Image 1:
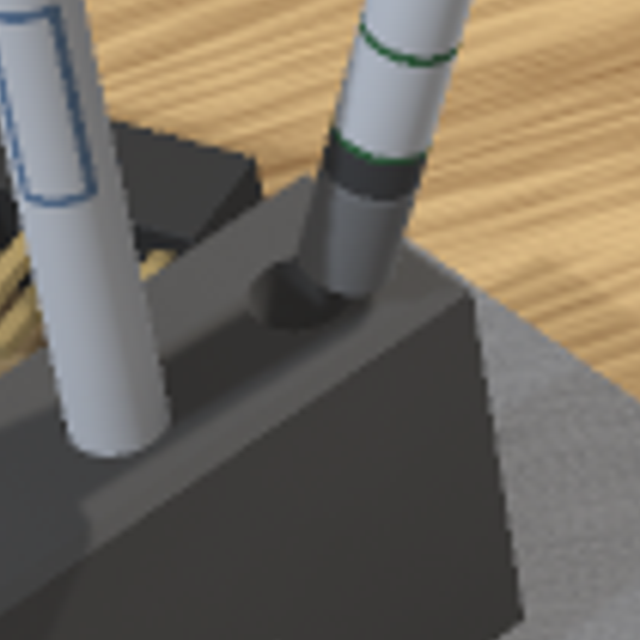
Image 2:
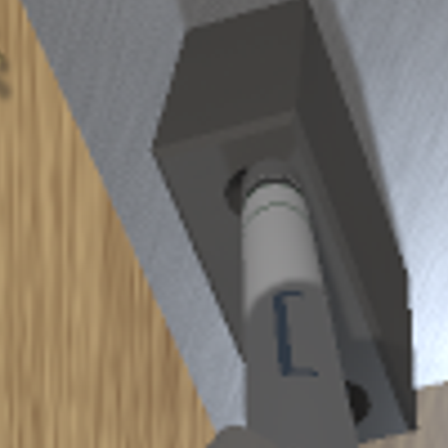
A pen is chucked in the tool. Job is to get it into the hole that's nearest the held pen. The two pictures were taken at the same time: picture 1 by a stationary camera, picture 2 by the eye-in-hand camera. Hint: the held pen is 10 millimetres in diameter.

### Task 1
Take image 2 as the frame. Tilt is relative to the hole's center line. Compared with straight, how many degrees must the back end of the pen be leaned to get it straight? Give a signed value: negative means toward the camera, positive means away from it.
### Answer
+19°
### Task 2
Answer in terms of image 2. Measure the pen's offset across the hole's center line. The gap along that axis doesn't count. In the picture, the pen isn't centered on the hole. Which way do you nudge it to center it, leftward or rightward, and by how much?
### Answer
Leftward, 2.5 mm
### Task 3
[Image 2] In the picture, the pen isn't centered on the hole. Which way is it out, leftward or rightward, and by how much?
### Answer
Rightward, 2.5 mm
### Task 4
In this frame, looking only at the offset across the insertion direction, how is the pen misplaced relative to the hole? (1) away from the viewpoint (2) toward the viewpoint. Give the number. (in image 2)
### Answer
2
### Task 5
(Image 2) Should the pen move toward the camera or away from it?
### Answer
away
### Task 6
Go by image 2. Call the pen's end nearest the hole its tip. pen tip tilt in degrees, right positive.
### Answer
-3
